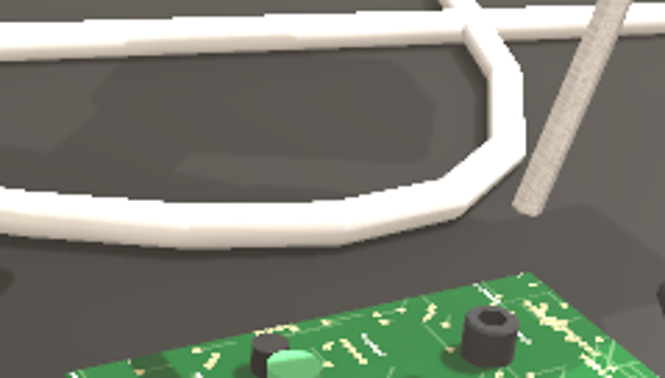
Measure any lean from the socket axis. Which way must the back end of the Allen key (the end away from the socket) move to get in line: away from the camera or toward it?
Toward it
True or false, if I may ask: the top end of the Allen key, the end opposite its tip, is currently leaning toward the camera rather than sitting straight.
False
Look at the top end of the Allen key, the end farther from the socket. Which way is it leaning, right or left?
Right
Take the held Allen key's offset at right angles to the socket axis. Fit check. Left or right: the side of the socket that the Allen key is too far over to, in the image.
Right
